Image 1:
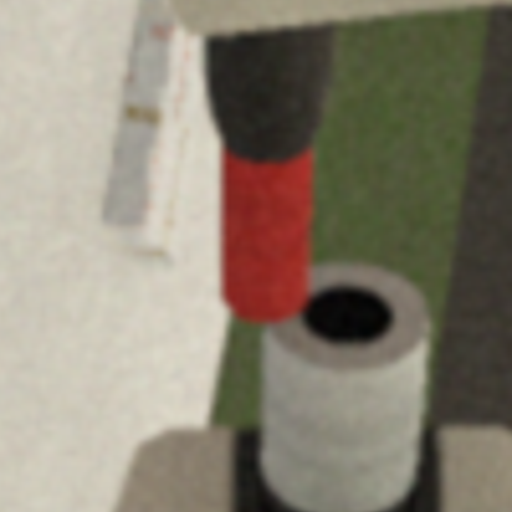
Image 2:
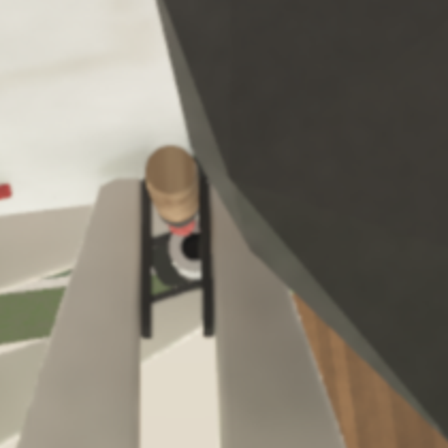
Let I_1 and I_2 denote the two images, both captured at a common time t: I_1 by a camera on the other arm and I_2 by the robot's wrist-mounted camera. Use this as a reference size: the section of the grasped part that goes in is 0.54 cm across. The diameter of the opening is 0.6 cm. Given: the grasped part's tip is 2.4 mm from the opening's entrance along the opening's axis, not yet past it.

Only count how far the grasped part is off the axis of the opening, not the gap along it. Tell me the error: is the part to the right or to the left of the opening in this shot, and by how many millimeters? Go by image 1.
To the left, 5.2 millimeters

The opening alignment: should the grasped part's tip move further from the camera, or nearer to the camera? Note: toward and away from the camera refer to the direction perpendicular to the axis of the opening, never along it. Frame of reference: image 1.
further

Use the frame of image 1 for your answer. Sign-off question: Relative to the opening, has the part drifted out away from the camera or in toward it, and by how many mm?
In toward the camera, 1.2 mm

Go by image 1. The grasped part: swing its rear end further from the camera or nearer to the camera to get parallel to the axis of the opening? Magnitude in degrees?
0°
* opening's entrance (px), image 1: [347, 315]
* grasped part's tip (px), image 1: [264, 296]
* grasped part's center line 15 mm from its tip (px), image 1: [267, 97]
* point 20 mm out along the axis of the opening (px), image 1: [362, 51]
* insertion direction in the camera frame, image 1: [-0.04, 0.73, 0.68]
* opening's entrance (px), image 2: [195, 246]
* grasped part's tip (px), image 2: [181, 222]
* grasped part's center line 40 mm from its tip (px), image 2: [172, 180]
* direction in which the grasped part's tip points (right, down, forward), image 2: [0.03, 0.21, 0.98]
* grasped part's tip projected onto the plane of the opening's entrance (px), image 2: [181, 224]
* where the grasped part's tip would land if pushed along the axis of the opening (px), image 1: [263, 324]
